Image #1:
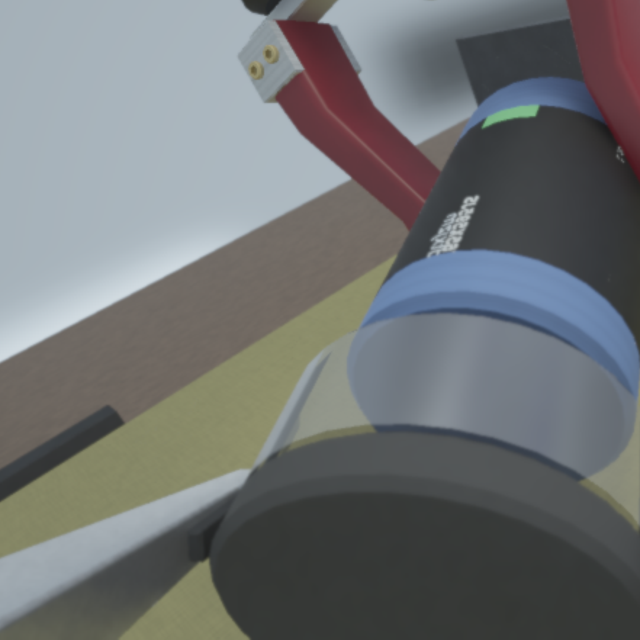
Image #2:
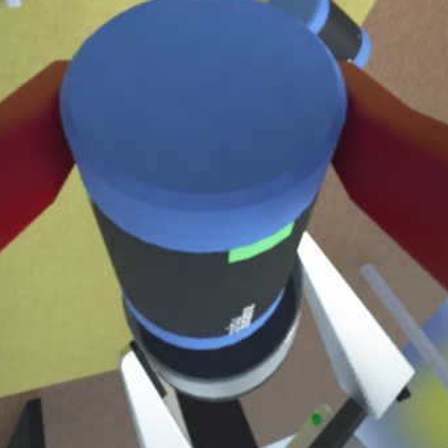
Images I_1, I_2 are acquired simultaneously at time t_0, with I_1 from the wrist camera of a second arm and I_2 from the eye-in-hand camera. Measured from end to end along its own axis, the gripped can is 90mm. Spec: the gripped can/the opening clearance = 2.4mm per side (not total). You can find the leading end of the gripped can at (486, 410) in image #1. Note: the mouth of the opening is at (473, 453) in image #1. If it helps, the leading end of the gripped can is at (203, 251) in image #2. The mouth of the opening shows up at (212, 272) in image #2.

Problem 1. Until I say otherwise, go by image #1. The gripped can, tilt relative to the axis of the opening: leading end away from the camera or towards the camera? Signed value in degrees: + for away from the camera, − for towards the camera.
+4

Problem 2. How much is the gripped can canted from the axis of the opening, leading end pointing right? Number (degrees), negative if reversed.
-2

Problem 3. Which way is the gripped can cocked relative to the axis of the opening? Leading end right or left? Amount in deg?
Left, 2°
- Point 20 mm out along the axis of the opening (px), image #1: (492, 374)
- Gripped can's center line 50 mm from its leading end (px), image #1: (533, 254)
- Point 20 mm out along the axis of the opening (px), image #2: (208, 249)
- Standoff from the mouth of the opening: 13 mm
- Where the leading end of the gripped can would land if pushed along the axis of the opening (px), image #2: (206, 266)
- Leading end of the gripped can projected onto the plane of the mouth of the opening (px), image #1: (474, 464)

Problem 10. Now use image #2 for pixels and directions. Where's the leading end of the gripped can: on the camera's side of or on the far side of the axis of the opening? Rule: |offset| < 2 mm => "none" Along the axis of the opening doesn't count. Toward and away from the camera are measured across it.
Far side

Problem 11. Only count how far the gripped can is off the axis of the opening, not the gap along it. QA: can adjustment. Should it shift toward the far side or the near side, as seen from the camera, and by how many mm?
Near side, 3 mm
